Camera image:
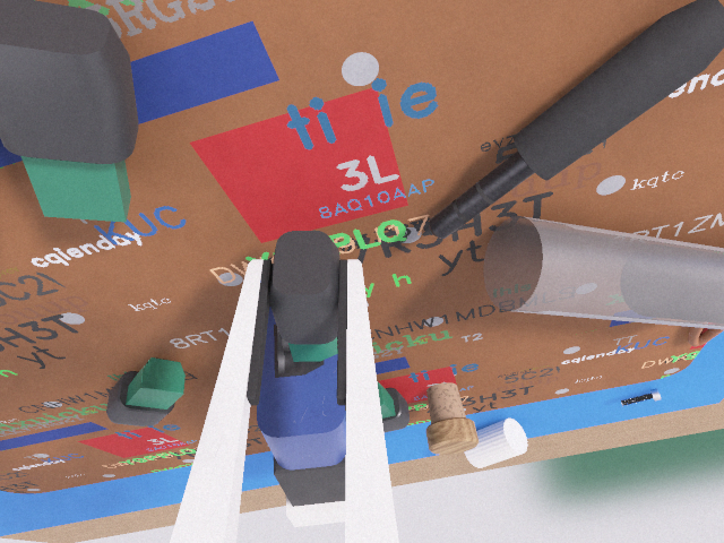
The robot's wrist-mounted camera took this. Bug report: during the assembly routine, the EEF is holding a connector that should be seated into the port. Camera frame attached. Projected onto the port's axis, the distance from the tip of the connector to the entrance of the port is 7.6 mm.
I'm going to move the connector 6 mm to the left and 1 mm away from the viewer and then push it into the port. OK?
Not yet. Roll the connector 6 deg anticlockwise, as seen from its back end. Then make that move, and guide it straight in.
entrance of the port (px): (298, 348)
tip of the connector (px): (316, 337)
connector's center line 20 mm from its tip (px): (310, 302)
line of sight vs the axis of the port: 27 deg
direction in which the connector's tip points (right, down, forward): [0.02, 0.54, 0.84]
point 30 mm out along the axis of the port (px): (287, 295)
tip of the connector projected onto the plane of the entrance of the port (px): (318, 348)
